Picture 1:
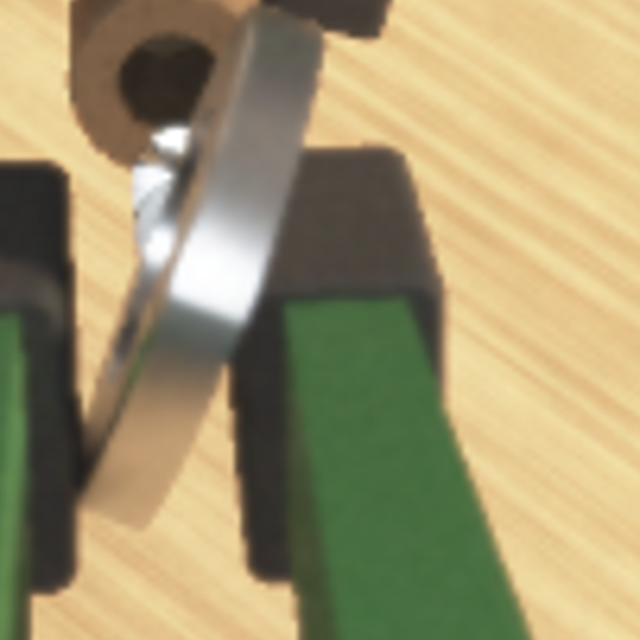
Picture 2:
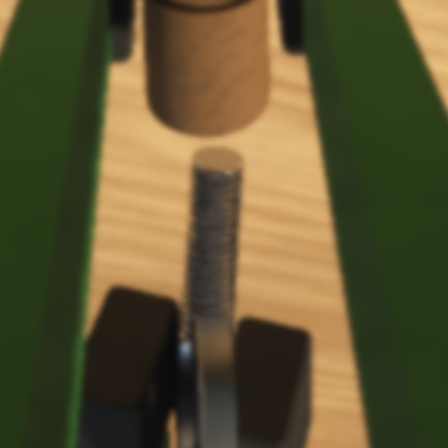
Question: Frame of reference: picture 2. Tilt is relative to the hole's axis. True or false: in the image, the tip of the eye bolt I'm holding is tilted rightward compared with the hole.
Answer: True
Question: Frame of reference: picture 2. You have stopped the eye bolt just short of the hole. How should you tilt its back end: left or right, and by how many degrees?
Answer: Right, 5°
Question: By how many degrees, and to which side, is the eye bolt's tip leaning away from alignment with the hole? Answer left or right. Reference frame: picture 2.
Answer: 5 degrees, right
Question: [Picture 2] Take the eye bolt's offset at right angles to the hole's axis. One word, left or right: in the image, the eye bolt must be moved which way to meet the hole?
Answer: left
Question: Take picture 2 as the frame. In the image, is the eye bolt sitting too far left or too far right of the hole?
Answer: Right
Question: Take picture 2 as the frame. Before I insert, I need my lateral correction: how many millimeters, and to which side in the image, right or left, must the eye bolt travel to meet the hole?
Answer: 1 mm, left
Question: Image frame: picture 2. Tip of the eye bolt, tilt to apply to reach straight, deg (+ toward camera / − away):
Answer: 16°
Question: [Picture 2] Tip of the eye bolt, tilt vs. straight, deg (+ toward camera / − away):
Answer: -16°
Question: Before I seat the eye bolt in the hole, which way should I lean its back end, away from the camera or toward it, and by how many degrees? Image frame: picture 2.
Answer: Away from the camera, by 16 degrees.
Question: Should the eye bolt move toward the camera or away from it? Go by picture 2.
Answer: toward
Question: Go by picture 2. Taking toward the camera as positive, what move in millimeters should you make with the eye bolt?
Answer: 2 mm
